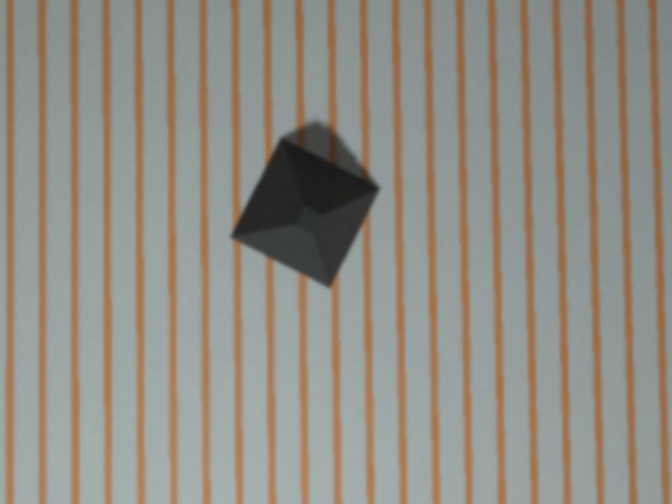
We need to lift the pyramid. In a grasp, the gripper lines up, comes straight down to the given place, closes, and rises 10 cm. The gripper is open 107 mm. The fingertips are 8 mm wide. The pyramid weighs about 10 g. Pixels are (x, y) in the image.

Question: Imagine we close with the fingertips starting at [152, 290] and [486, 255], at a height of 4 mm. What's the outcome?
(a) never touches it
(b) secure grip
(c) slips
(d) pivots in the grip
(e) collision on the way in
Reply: c
